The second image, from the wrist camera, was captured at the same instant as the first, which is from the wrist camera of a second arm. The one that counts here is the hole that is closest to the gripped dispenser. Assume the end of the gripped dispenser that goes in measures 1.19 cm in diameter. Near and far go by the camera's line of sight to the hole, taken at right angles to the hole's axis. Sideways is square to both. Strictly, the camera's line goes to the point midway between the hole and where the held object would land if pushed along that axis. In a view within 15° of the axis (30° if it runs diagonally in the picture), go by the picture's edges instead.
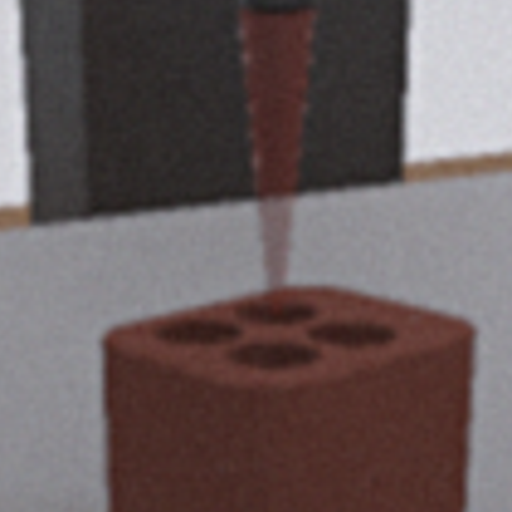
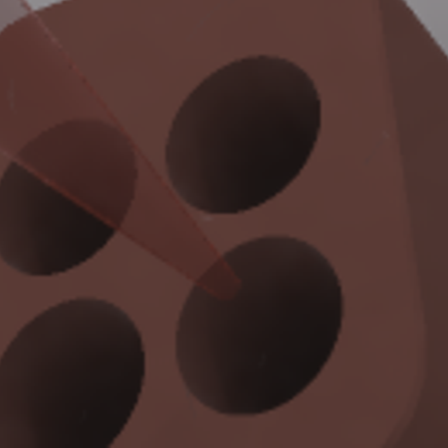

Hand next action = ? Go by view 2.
It's lined up and straight, so push it straight in.
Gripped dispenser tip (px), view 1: (275, 313)
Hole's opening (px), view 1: (273, 354)
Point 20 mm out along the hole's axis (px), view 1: (274, 240)
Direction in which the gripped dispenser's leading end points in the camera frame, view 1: [0.00, 0.93, 0.37]
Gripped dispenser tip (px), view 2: (227, 287)
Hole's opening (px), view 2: (257, 323)
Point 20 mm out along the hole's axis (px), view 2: (152, 223)
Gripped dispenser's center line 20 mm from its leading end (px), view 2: (115, 182)
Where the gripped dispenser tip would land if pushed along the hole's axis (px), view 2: (266, 324)
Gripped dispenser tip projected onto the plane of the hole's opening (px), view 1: (275, 356)
